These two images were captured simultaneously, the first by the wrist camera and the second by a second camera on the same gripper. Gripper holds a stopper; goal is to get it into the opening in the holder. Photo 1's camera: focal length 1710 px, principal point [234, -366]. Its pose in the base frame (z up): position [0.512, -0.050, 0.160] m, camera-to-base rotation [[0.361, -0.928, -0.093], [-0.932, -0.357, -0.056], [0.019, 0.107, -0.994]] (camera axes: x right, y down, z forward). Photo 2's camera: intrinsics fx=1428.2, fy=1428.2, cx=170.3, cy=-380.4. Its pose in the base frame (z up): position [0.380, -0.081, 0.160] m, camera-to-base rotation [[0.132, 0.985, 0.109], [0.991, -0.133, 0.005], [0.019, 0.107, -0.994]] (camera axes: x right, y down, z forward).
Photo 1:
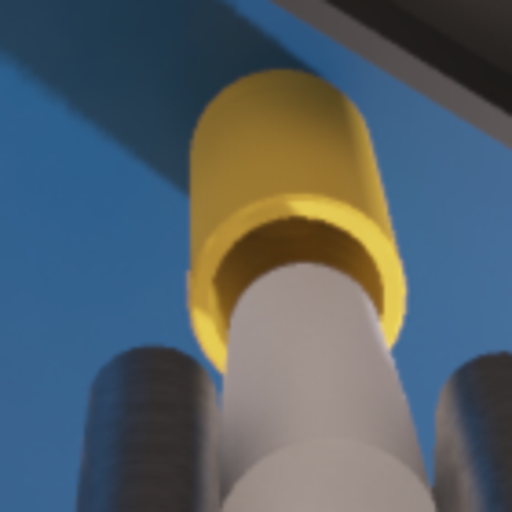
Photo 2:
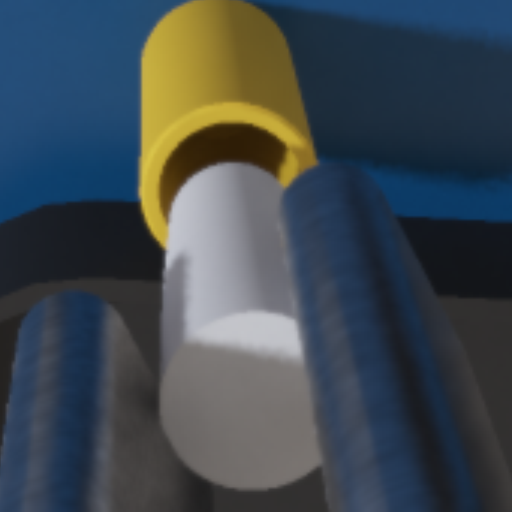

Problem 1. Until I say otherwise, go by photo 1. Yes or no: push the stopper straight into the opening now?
Yes. It's lined up and straight, so guide it straight in.
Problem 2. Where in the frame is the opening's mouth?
[297, 300]
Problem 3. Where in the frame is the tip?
[304, 335]
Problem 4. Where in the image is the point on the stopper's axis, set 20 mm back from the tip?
[322, 491]
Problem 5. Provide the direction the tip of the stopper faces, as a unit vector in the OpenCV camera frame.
[-0.02, -0.11, 0.99]
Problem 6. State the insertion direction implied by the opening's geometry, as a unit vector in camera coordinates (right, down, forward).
[-0.02, -0.11, 0.99]
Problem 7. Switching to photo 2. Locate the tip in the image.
[232, 222]
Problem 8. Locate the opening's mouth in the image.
[231, 191]
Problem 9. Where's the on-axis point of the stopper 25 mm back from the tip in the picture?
[253, 395]
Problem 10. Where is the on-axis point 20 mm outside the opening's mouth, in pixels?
[245, 312]
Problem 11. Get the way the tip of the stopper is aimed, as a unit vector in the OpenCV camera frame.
[-0.02, -0.11, 0.99]
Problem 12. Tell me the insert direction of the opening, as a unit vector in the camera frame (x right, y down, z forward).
[-0.02, -0.11, 0.99]
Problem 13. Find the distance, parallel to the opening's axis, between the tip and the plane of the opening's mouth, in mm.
5.6 mm
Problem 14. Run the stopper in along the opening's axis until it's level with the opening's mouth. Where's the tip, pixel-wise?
[229, 192]
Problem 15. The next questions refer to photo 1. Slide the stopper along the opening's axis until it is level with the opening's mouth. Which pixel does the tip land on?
[300, 300]
